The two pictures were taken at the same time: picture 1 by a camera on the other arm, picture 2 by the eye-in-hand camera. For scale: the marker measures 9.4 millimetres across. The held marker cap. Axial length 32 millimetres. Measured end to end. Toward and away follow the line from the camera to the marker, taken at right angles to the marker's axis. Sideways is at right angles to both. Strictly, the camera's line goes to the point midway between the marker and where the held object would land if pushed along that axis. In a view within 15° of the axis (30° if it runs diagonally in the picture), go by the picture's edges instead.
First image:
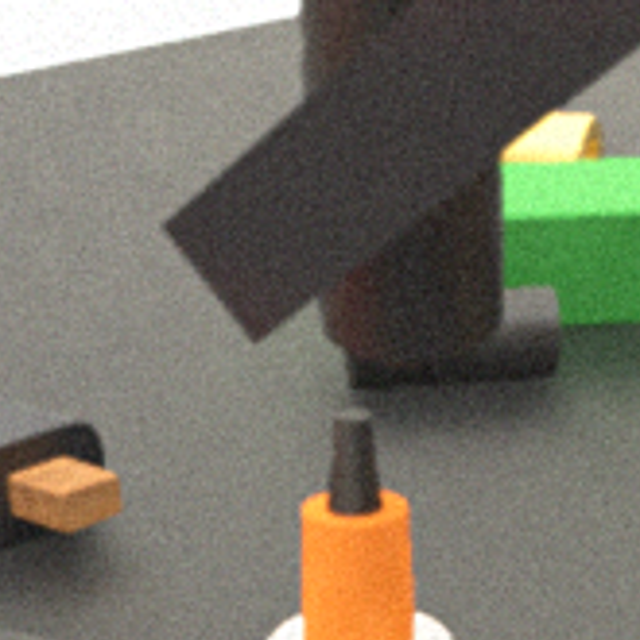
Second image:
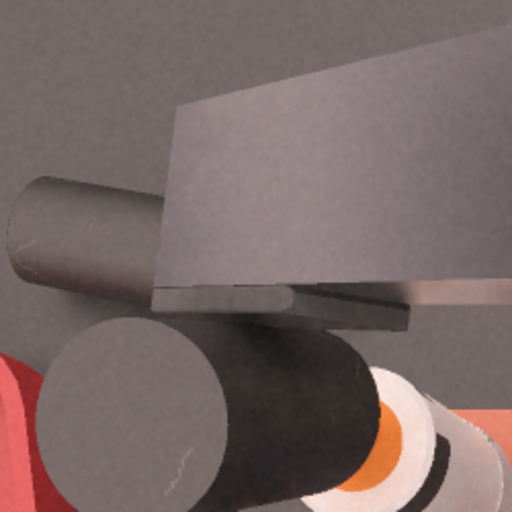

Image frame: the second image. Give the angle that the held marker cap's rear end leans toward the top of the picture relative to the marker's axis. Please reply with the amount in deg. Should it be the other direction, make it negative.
-11
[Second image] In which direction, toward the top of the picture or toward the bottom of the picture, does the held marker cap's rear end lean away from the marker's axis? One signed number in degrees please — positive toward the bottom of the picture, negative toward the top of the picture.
11
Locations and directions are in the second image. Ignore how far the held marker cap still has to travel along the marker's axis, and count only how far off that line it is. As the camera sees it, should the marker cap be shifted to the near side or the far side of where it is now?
the far side
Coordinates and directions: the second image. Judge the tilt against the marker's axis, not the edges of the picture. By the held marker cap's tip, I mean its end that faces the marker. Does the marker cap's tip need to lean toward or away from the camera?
It needs to lean toward the camera.
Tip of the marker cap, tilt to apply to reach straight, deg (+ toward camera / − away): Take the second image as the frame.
9°
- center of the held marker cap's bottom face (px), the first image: (411, 317)
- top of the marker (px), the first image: (352, 415)
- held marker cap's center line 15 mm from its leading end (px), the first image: (403, 121)
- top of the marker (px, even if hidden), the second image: (278, 400)
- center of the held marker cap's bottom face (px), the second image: (300, 410)
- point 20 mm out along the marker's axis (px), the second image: (176, 343)
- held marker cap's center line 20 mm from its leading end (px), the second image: (201, 418)
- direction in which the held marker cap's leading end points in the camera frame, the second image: [0.42, 0.00, 0.91]
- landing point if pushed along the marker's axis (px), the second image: (339, 432)
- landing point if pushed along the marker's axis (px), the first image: (413, 432)
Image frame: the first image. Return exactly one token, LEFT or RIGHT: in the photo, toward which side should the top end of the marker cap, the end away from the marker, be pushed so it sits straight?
RIGHT
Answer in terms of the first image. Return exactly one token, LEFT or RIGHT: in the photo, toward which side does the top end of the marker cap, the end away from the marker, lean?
LEFT
